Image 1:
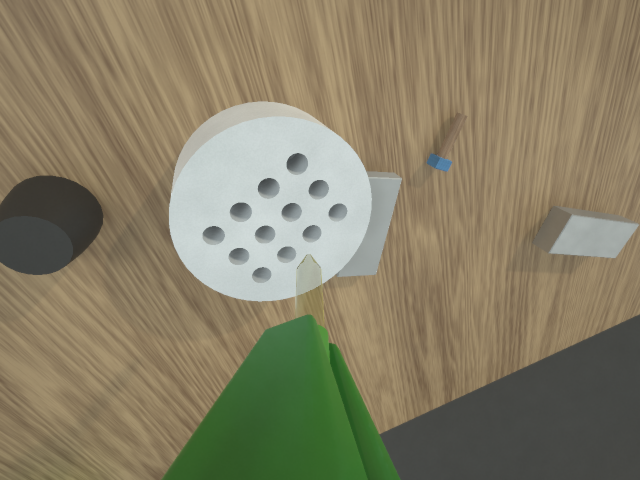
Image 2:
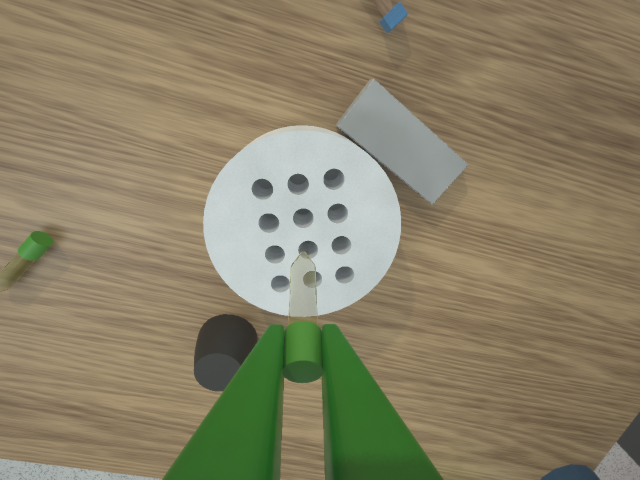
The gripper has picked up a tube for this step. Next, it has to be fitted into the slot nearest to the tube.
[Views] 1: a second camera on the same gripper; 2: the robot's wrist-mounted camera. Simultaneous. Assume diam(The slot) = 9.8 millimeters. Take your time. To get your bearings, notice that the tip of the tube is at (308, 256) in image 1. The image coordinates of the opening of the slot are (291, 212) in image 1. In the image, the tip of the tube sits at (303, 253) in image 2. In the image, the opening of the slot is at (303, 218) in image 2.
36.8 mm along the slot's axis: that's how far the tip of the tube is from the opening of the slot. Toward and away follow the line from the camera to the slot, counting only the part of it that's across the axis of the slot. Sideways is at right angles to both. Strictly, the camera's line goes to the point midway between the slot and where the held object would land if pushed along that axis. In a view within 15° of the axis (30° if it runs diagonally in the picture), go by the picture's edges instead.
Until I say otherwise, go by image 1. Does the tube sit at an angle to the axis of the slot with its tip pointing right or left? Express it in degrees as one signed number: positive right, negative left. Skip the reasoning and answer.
+16.6
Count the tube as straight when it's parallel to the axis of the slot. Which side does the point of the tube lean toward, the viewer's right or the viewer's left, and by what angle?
The viewer's right, 16.6°
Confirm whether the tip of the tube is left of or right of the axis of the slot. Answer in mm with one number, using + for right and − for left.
-2.1
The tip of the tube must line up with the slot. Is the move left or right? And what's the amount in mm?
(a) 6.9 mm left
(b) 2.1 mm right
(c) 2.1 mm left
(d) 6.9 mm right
b
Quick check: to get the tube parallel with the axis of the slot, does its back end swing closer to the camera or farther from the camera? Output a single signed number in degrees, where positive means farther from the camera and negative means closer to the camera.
-1.0
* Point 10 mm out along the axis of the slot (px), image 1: (296, 222)
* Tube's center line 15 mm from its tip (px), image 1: (309, 284)
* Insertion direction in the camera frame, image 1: [-0.29, -0.49, 0.82]
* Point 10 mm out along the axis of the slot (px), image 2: (303, 225)
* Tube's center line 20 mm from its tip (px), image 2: (303, 292)
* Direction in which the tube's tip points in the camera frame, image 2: [-0.03, -0.61, 0.79]
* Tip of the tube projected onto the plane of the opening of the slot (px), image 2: (302, 222)
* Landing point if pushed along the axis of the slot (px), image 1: (287, 214)
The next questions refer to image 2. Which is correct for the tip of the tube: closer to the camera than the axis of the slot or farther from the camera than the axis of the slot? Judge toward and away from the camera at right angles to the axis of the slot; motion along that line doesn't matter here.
Farther
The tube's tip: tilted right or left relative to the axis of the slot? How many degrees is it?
1.4° right
